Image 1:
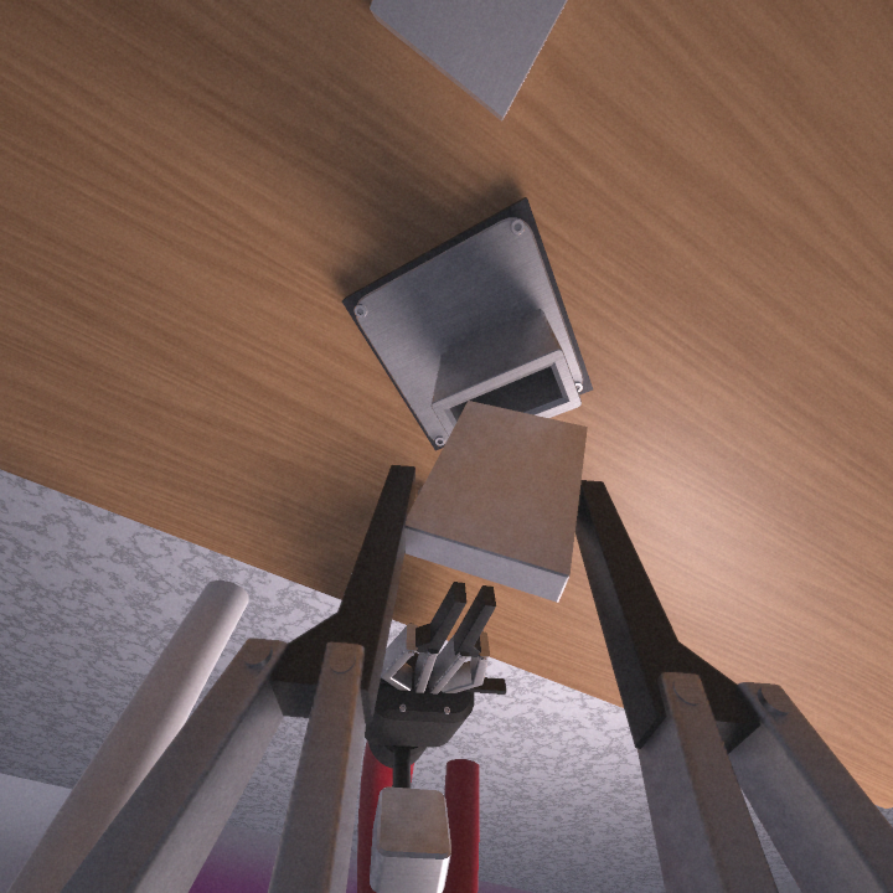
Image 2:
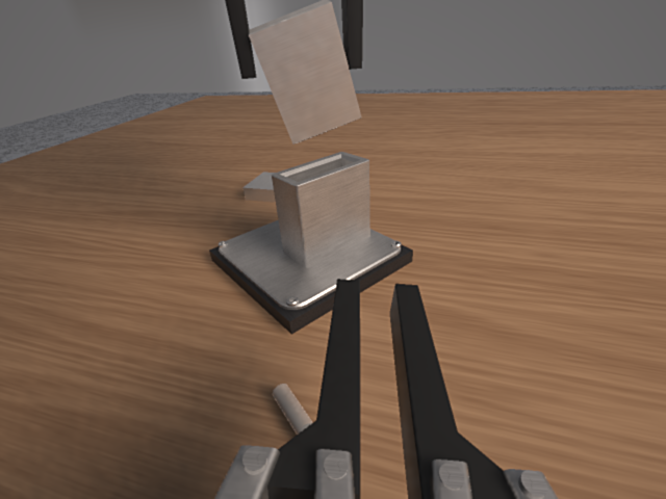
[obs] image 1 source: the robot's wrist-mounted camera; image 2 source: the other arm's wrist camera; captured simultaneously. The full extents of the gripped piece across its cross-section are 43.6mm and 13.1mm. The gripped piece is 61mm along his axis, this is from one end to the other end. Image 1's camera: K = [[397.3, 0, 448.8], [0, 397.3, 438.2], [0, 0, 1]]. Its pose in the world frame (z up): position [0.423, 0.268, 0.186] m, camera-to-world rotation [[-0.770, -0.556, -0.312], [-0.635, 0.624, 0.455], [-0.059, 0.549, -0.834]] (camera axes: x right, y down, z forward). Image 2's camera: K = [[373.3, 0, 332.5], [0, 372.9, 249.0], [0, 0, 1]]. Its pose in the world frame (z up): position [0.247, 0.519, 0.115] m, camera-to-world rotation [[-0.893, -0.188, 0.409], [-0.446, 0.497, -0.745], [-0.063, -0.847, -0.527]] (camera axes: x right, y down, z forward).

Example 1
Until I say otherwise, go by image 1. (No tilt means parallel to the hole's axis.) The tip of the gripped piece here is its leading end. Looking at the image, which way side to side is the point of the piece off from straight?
Right
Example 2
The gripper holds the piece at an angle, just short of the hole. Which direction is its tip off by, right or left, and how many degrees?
Right, 17 degrees
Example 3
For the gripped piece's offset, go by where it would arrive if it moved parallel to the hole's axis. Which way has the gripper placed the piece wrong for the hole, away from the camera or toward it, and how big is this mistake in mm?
Toward the camera, 2 mm.
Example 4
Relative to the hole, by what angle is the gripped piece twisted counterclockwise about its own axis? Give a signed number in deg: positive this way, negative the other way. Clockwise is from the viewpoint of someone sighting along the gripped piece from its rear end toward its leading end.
-30
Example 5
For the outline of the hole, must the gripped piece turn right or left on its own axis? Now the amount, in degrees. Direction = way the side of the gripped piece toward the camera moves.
Left, 30 deg
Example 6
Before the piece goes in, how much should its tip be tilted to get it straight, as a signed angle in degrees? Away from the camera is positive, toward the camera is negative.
+3°
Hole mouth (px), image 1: (505, 405)
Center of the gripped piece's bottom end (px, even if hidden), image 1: (523, 426)
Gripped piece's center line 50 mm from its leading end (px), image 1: (490, 531)
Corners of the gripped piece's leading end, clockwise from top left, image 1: (469, 401), (585, 426), (577, 452), (467, 426)
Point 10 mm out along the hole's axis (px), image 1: (506, 416)
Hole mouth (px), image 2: (321, 166)
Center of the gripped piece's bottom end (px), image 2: (325, 127)
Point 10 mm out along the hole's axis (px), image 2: (320, 151)
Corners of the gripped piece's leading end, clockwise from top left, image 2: (291, 136), (356, 111), (360, 118), (294, 144)
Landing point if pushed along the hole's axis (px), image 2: (328, 164)
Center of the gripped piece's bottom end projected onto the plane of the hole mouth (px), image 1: (518, 398)
